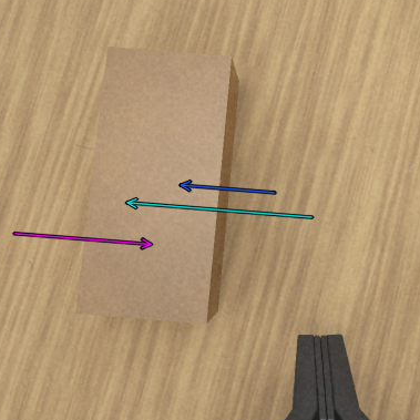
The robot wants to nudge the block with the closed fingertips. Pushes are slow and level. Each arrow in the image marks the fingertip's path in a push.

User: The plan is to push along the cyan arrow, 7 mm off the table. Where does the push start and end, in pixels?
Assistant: From (311, 217) to (127, 202)

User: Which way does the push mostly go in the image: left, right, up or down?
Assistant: left

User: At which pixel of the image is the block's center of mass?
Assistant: (165, 185)

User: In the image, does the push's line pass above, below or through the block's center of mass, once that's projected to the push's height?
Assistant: Below it

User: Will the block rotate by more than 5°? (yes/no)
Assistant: yes
